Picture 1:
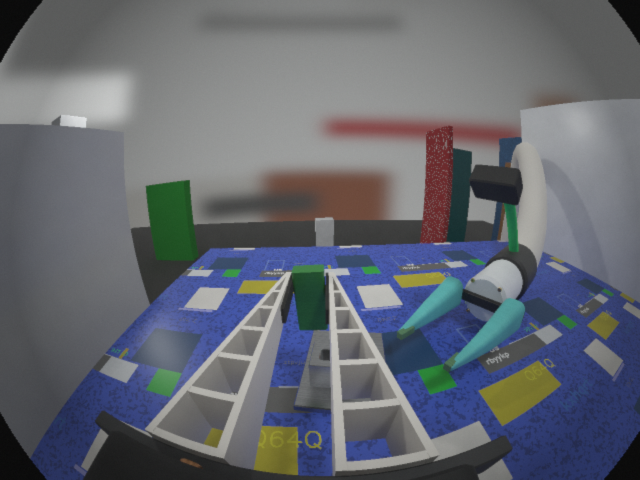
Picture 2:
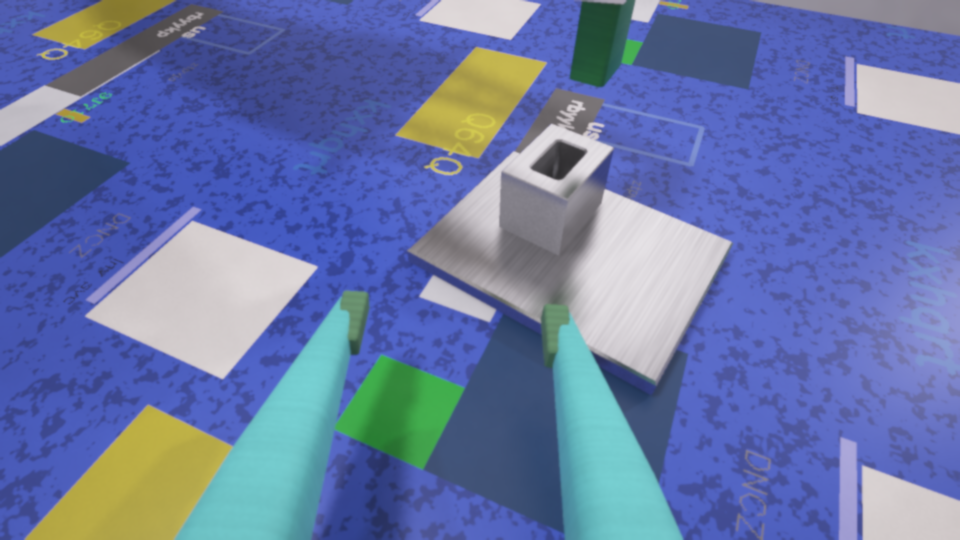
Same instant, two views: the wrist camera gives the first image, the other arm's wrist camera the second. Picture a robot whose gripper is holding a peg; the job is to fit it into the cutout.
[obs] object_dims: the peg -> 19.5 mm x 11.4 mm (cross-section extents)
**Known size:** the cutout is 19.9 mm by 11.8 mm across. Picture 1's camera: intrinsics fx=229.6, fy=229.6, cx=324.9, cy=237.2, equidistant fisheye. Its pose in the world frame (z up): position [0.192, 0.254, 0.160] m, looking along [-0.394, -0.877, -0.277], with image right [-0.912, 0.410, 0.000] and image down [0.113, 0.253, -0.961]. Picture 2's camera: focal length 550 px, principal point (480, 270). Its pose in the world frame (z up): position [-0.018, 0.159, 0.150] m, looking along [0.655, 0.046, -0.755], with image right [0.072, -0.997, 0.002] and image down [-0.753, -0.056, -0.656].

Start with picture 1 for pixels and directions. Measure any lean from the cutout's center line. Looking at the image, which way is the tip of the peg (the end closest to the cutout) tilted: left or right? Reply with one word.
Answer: right
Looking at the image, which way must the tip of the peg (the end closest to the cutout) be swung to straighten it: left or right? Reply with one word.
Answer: left
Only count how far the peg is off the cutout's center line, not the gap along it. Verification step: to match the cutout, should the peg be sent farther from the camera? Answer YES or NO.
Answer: NO
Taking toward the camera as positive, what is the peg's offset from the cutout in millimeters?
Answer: -4 mm
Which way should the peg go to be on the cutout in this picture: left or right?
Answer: right
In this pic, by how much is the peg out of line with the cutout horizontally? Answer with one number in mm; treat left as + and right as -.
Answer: +14 mm
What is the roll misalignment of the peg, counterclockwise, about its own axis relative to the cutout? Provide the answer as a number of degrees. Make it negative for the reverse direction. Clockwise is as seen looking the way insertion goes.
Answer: 7
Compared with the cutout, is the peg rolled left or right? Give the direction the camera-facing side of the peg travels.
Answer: right
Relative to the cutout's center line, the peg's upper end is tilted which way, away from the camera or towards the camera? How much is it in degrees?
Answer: 0 degrees
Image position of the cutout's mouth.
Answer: (333, 354)
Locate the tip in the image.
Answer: (313, 325)
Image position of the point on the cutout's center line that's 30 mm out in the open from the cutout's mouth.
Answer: (334, 324)
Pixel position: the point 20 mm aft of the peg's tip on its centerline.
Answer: (311, 301)
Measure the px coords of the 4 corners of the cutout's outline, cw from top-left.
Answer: (321, 348), (347, 350), (346, 361), (319, 359)
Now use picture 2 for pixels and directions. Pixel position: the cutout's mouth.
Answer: (558, 158)
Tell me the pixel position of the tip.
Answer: (595, 71)
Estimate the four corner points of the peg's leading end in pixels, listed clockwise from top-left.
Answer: (589, 54), (622, 63), (602, 88), (567, 78)
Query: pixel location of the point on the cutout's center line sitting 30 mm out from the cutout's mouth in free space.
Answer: (569, 77)
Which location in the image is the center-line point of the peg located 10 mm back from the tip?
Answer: (601, 39)
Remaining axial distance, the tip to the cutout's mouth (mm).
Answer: 26 mm
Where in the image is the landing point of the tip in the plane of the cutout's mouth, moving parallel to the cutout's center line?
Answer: (583, 139)
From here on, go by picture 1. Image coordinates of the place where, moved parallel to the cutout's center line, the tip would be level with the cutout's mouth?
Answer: (314, 351)
